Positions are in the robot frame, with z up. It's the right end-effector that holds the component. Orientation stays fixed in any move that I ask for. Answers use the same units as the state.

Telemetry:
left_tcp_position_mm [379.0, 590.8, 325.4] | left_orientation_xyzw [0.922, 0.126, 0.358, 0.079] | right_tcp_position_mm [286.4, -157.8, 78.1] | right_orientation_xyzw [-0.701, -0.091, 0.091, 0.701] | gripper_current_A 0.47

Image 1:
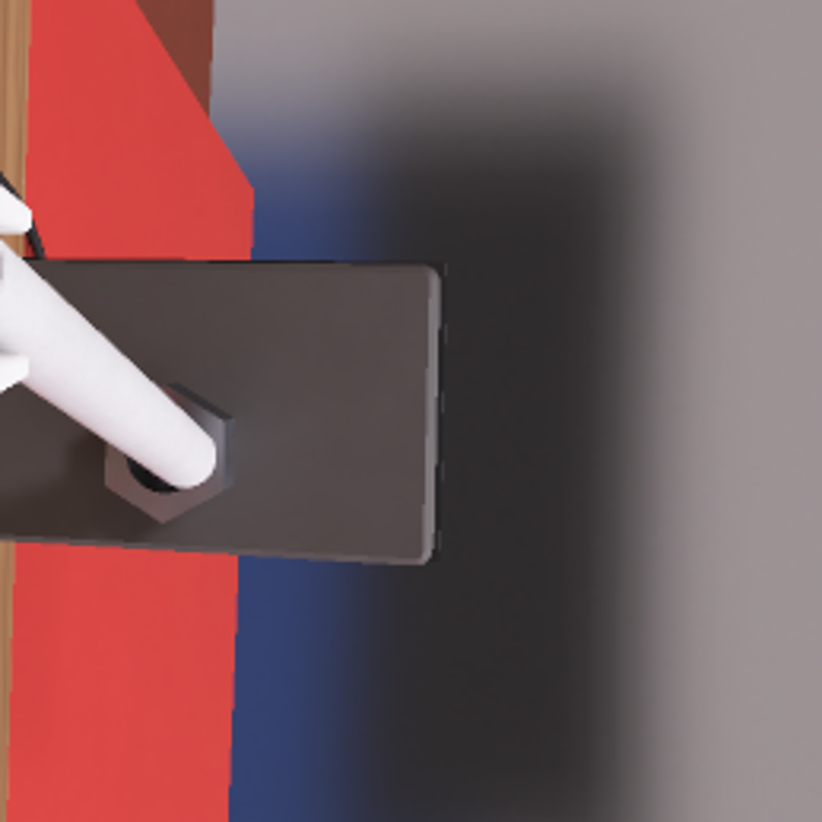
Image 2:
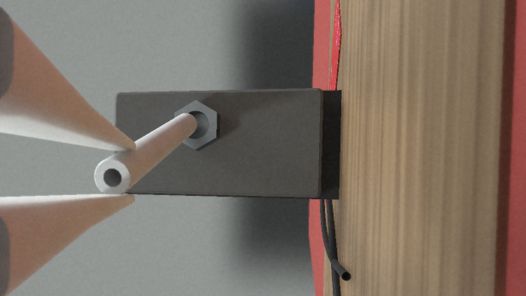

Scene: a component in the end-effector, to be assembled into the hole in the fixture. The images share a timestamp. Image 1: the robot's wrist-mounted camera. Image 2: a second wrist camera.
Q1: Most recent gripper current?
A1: 0.47 A
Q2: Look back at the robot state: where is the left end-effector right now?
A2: [379.0, 590.8, 325.4]
